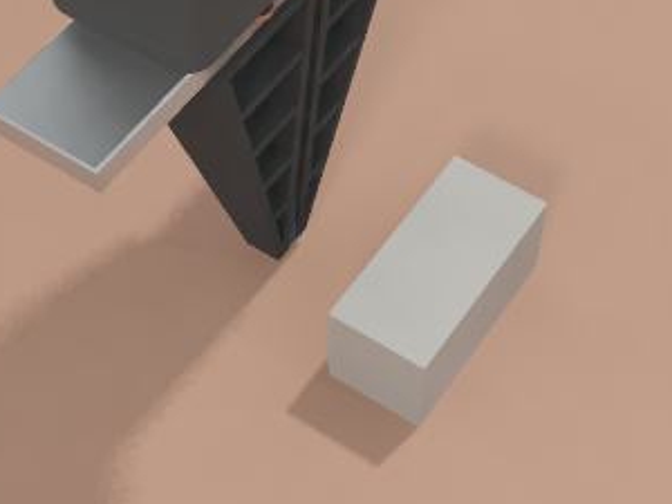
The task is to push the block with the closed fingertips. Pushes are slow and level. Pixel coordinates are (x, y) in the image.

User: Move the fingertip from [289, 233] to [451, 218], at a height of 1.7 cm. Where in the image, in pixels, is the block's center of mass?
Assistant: [437, 288]

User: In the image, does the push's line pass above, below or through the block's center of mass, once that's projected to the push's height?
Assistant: Above it

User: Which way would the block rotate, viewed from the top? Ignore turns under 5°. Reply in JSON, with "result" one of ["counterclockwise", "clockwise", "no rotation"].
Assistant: {"result": "clockwise"}
